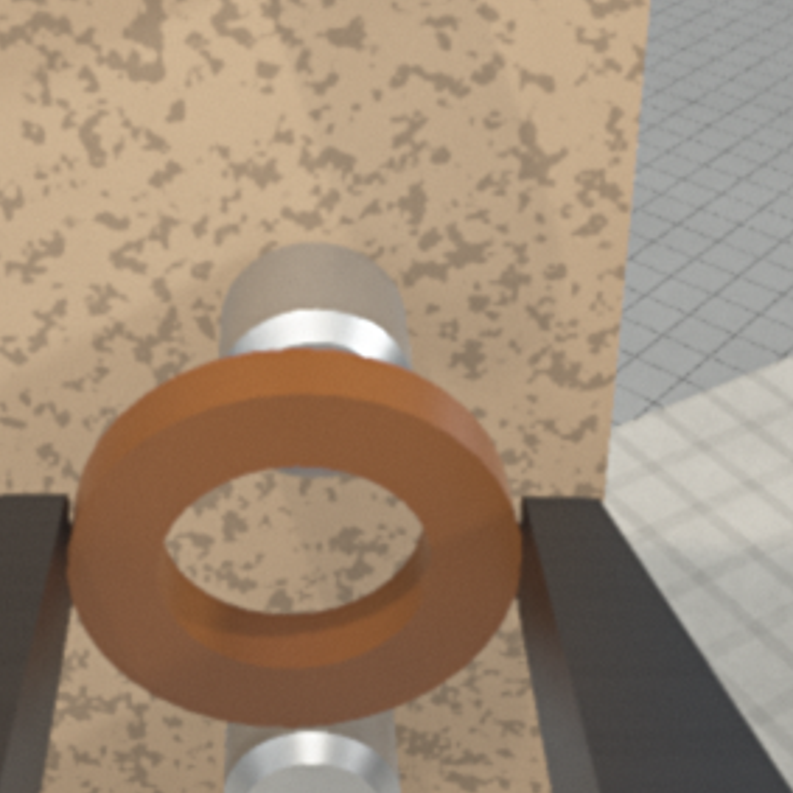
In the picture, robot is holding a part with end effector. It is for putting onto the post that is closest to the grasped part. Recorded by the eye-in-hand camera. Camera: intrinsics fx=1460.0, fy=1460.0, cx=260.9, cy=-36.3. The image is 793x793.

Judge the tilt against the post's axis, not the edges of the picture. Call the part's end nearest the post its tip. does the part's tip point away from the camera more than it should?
no
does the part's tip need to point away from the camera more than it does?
yes
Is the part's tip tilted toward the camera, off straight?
Yes.
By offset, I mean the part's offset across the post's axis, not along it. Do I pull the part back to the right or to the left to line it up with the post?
right
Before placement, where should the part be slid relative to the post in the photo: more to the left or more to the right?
It should be slid more to the right.
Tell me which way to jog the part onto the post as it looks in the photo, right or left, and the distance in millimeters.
Right, 2 millimeters
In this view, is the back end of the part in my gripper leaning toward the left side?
No
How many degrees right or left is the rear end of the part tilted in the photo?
2° right.
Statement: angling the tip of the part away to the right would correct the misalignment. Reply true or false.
true
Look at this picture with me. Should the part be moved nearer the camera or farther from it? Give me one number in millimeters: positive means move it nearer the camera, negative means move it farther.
+6 mm
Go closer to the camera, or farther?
Closer.
